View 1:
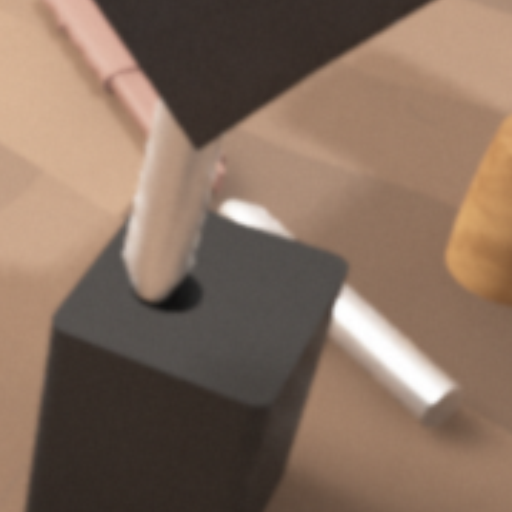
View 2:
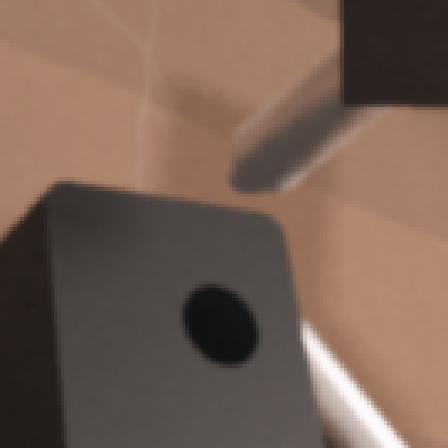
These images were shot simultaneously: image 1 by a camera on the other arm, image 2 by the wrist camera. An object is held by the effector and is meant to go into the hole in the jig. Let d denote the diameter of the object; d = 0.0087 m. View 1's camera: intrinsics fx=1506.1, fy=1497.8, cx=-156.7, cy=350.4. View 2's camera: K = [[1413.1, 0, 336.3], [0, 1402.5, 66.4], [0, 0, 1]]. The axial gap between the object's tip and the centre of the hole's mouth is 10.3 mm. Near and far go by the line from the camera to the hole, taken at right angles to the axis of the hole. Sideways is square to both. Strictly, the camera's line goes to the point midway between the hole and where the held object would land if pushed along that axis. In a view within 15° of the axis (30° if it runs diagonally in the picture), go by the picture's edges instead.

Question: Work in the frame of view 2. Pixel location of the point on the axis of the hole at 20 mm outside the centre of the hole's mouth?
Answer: (322, 243)
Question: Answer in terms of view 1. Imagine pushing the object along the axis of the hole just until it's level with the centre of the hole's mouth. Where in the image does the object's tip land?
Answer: (139, 347)
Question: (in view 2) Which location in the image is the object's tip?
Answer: (241, 177)
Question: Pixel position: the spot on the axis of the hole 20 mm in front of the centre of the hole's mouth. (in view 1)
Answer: (191, 175)
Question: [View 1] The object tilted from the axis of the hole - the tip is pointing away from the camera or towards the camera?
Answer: towards
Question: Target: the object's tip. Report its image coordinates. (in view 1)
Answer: (150, 289)
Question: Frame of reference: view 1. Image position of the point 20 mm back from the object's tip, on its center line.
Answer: (180, 161)
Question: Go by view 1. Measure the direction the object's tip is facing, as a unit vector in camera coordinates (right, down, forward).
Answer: [-0.05, 0.75, 0.65]
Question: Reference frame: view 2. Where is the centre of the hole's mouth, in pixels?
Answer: (221, 325)
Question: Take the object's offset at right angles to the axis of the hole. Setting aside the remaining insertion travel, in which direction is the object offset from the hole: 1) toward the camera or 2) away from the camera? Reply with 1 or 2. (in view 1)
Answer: 1
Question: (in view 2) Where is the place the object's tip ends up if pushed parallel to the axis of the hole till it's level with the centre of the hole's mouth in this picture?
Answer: (194, 219)
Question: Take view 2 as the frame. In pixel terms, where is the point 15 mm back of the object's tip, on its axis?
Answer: (317, 113)
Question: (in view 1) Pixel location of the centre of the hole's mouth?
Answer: (167, 289)
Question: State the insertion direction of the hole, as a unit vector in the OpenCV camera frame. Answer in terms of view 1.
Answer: [-0.01, 0.73, 0.68]
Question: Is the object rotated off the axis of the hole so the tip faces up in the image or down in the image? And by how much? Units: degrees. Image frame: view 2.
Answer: up, 2°
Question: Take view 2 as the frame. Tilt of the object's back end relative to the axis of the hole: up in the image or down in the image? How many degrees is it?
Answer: down, 2°
